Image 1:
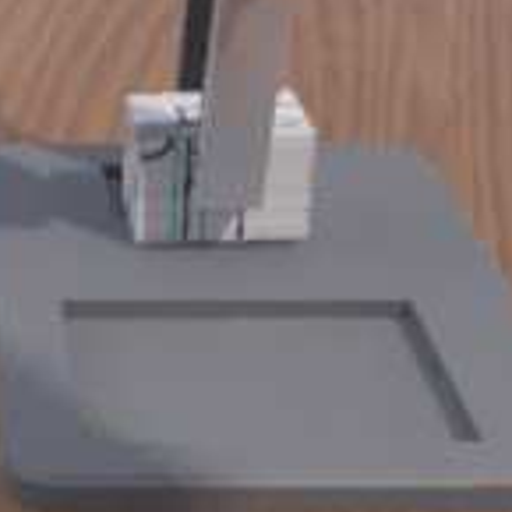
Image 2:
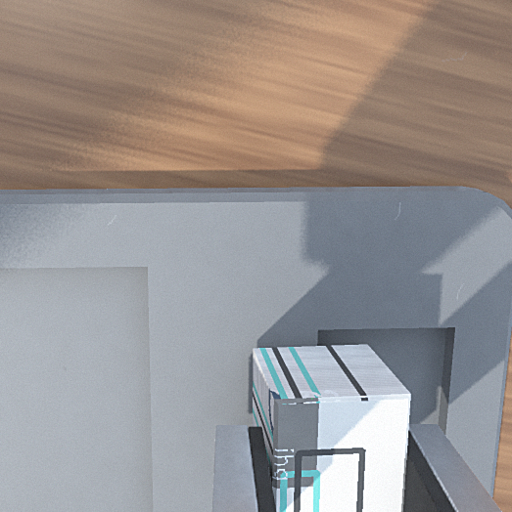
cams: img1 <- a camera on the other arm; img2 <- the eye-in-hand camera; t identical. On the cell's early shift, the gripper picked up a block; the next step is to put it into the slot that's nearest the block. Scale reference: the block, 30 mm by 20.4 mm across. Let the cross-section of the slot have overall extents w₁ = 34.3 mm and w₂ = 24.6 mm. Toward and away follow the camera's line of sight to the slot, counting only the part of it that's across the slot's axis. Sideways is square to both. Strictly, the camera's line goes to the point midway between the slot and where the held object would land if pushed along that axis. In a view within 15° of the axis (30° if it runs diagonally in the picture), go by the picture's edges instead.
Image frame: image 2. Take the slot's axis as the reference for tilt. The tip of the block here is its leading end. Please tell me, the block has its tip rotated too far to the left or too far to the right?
Too far to the left.
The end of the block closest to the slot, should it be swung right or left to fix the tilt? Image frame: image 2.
It should be swung right.
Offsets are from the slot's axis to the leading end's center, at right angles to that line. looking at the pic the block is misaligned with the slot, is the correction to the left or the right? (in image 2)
to the right
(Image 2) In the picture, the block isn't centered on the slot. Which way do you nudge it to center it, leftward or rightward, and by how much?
Rightward, 12.5 mm
